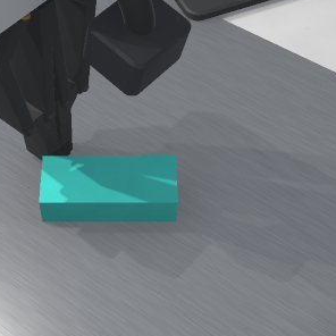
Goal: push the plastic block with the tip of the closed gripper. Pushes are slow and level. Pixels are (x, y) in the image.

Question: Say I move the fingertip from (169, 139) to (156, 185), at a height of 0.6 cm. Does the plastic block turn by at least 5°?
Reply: Yes
